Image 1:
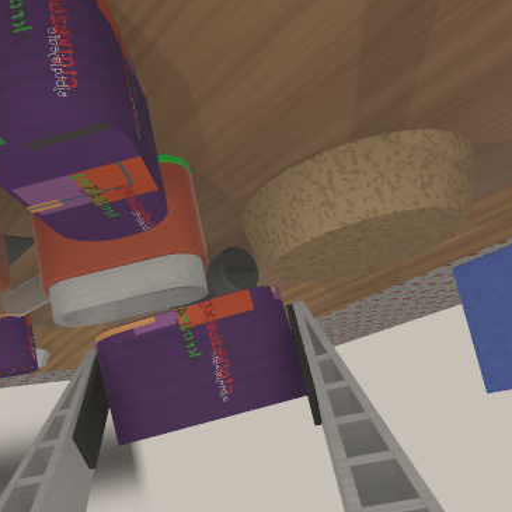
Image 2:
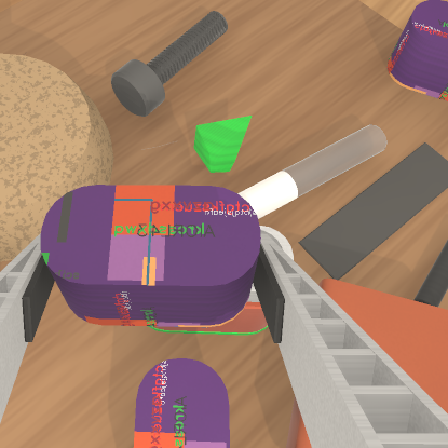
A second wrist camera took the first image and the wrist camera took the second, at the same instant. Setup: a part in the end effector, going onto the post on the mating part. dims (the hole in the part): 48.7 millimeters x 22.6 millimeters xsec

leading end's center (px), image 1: x=186, y=316
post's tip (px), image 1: x=131, y=307
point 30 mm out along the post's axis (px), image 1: x=148, y=403
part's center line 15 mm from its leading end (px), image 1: x=200, y=367
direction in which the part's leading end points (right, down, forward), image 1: [-0.26, -0.96, 0.13]
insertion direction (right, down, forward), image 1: [-0.19, -0.97, 0.16]
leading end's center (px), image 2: x=156, y=280
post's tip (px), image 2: x=215, y=256
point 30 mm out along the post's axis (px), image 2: x=226, y=211
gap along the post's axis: 9.3 mm
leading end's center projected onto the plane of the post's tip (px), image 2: x=156, y=291
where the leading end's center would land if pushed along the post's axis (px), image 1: x=180, y=284
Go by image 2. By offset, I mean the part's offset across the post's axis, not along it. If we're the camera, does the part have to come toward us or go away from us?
away from us
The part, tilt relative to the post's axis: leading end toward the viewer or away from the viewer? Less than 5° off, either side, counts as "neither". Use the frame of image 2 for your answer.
neither
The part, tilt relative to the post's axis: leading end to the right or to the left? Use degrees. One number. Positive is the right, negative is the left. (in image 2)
4
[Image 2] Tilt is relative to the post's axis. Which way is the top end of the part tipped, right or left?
It's tipped left.
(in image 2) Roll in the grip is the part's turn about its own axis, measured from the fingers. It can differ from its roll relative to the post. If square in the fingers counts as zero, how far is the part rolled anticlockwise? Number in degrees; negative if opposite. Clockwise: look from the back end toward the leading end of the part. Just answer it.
-2
